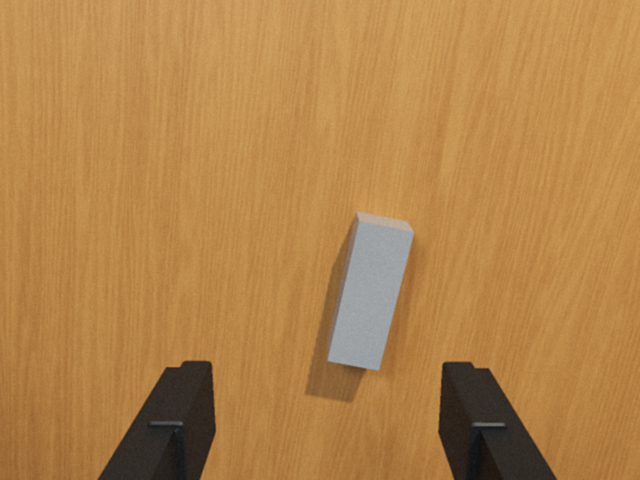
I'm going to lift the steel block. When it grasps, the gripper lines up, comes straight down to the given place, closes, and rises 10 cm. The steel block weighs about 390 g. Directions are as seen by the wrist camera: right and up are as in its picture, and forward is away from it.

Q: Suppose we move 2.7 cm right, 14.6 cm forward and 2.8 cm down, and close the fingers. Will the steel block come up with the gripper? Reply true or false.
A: false

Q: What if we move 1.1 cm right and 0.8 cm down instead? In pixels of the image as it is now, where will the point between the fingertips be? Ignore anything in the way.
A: (366, 424)

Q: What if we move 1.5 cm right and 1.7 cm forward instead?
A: (373, 382)

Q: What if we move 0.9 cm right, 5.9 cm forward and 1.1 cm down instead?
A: (348, 382)

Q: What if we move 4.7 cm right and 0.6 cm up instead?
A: (490, 375)
